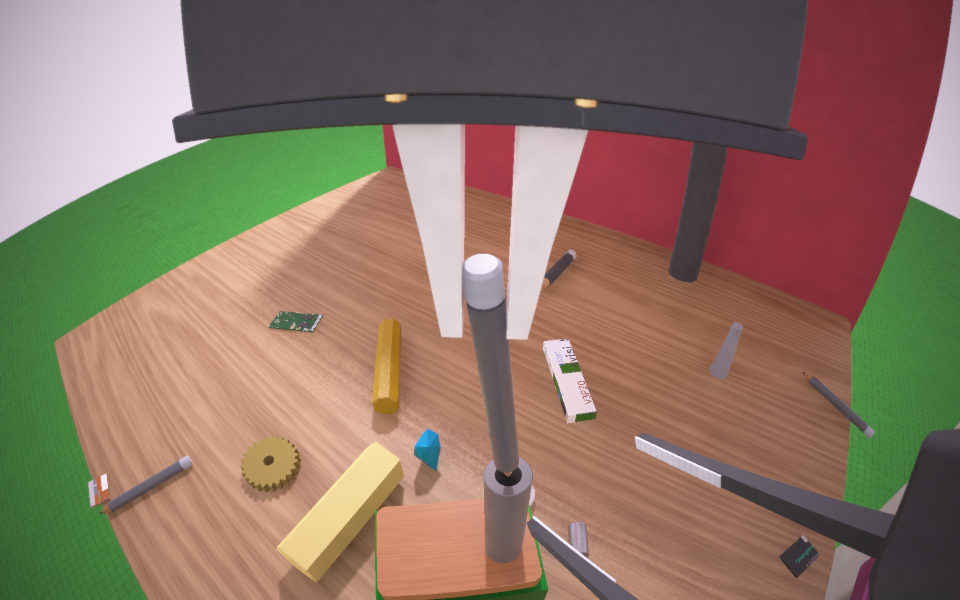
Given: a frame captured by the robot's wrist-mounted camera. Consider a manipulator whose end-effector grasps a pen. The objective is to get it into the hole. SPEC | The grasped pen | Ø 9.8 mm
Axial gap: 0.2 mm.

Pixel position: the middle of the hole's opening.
[508, 474]

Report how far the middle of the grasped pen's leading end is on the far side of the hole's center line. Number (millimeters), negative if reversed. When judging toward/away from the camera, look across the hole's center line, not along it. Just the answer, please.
-0.7

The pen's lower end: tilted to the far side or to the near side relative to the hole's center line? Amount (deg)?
6.0° to the far side

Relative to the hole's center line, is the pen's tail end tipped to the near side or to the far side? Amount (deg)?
6.0° to the near side

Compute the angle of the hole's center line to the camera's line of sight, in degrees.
31.8

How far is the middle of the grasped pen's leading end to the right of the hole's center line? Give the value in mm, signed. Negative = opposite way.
0.1

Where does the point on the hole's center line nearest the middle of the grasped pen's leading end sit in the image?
[508, 474]

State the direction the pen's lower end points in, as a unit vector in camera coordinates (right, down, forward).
[0.10, 0.74, 0.66]

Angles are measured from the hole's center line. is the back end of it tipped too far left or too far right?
left

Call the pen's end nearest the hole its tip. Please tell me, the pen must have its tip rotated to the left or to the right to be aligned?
To the left.

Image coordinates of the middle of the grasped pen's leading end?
[508, 475]

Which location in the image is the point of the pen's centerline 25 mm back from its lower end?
[504, 446]

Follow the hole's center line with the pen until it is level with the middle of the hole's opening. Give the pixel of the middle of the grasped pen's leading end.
[508, 476]
